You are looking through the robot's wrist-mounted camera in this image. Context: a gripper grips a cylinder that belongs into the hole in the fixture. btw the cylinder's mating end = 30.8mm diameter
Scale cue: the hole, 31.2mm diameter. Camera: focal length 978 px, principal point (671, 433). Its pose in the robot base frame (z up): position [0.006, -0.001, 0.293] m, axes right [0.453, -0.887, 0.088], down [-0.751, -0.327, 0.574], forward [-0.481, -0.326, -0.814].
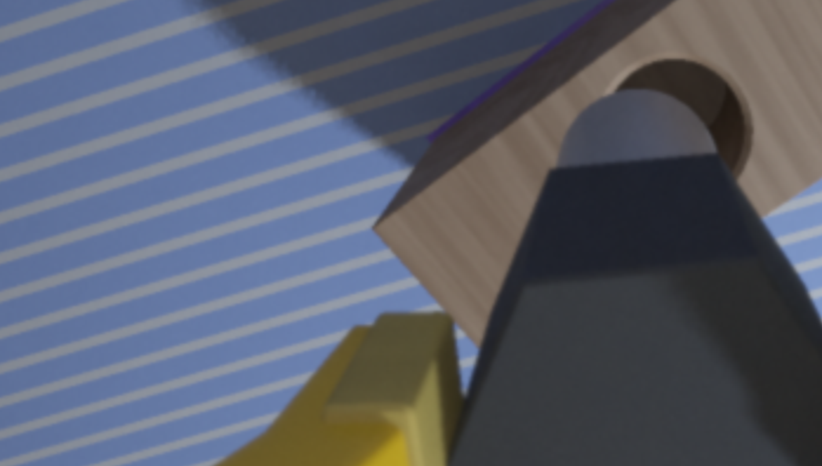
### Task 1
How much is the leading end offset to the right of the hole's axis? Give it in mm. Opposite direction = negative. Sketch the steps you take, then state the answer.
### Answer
Leading end at (637, 170), hole at (673, 135)
Gap along the axis ≈ 26.1 mm
Pushed straight in, it lands at (637, 137)
Its miss has a component of 36.4 px to the left
Scale that way ≈ 4.62 px/mm
Offset = 36.4 / 4.62 = 7.9 mm
Answer: -7.9
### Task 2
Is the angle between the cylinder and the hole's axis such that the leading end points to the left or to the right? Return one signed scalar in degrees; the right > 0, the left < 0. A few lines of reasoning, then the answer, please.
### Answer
Leading end at (637, 170)
50 mm back along its center line: (643, 252)
If it were straight, that would be at (638, 262)
The difference has a component of 5.6 px to the right
At about 6.72 px/mm, that's 5.6 / 6.72 = 0.8 mm
Its rear end leans asin(0.8 / 50) = 1° that way, so its leading end points to the left
Answer: -1
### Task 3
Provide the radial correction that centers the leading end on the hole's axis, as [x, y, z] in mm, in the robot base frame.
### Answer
[3.8, -6.9, 0.4]
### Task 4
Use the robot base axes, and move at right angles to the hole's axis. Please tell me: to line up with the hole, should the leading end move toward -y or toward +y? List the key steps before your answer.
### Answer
Move to the right ≈ 7.9 mm, along [0.45, -0.89, 0.06]
Move toward the bottom of the picture ≈ -0.2 mm, along [-0.89, -0.45, 0.08]
y: 7.9 × -0.89 + -0.2 × -0.45 = -6.9 mm
Answer: -y
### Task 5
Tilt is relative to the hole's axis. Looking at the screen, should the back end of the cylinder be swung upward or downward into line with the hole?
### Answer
downward
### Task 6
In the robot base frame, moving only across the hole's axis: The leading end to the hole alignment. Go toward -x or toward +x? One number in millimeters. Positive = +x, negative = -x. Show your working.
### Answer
Move to the right ≈ 7.9 mm, along [0.45, -0.89, 0.06]
Move toward the bottom of the picture ≈ -0.2 mm, along [-0.89, -0.45, 0.08]
x: 7.9 × 0.45 + -0.2 × -0.89 = 3.7 mm
Answer: 3.7
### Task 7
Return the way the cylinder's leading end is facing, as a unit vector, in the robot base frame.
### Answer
[-0.08, -0.09, -0.99]
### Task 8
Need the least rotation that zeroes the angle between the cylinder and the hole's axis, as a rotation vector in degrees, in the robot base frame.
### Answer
[0, -2, 0]
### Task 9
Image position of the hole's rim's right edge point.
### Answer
(745, 135)
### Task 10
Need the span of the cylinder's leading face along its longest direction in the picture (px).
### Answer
139 px
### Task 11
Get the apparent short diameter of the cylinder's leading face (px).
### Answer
137 px
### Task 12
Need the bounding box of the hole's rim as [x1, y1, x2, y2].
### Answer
[601, 59, 745, 206]
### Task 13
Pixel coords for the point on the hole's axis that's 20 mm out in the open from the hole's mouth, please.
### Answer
(677, 160)
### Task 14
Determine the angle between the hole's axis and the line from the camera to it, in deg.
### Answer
14 degrees
